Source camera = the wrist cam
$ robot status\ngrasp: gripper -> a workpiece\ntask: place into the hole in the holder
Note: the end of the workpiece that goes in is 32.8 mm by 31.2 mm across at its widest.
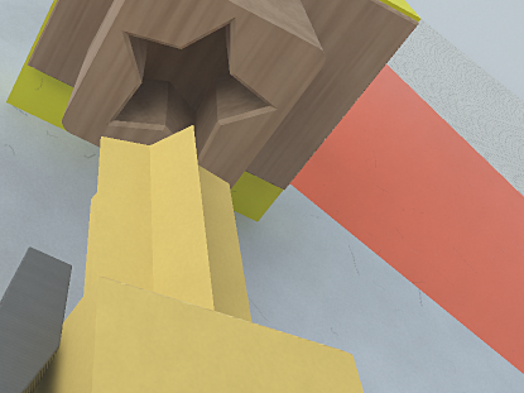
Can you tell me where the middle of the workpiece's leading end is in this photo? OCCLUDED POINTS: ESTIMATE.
(155, 172)
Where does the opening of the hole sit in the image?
(187, 92)
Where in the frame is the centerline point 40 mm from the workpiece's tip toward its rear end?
(161, 331)
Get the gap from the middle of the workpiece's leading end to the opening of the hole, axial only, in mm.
14.0 mm
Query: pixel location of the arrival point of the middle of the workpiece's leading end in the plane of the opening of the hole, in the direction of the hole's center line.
(158, 140)
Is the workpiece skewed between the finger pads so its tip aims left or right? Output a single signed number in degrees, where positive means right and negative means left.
-9
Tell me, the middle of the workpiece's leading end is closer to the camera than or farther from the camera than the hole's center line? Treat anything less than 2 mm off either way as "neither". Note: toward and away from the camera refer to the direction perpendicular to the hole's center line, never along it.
farther
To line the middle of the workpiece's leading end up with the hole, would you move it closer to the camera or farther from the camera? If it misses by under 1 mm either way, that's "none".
closer
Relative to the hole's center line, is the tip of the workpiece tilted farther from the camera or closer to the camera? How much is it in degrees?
closer, 10°
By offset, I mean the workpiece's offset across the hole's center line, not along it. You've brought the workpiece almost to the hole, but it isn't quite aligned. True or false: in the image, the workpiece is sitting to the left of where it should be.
True
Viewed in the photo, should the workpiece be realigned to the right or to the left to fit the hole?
Right
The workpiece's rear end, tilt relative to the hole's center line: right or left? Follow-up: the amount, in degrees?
right, 5°
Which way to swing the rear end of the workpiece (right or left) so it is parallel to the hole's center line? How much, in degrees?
left, 5°
